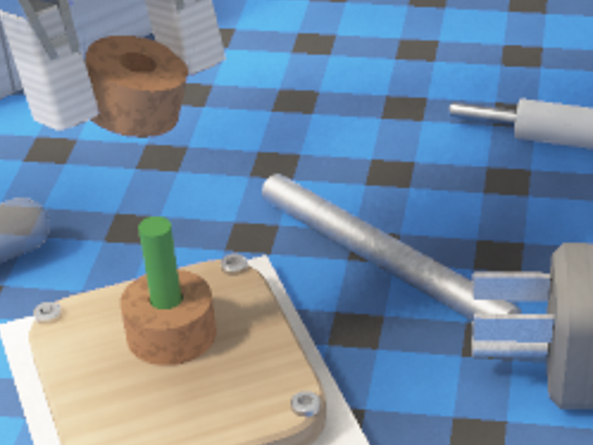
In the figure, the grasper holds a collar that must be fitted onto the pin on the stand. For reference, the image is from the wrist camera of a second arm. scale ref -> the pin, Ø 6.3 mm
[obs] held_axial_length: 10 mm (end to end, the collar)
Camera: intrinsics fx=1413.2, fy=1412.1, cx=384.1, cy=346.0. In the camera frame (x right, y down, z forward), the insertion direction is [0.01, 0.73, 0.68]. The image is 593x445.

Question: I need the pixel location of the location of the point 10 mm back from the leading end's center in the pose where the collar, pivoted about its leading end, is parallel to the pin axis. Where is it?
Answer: [121, 63]

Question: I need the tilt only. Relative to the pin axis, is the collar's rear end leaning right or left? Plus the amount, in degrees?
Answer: right, 16°

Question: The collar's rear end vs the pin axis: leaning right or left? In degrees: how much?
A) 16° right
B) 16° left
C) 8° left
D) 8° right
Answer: A

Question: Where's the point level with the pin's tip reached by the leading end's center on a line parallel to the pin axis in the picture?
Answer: [144, 204]

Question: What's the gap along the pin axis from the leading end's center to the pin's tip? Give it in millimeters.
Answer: 22.2 mm

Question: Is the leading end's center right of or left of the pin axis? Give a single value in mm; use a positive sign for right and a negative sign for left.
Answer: -1.3

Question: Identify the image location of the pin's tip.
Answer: [154, 226]

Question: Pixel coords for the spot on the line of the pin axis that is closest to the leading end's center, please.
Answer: [139, 131]

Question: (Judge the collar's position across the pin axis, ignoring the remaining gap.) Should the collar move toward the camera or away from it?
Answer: toward

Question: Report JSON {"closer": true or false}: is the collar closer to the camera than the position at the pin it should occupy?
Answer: {"closer": false}

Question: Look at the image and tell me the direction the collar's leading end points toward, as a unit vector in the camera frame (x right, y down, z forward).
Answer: [-0.27, 0.73, 0.63]

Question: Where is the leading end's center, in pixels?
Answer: [129, 109]

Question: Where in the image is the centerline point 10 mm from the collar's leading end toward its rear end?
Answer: [137, 63]

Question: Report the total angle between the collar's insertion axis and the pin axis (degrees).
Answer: 16°
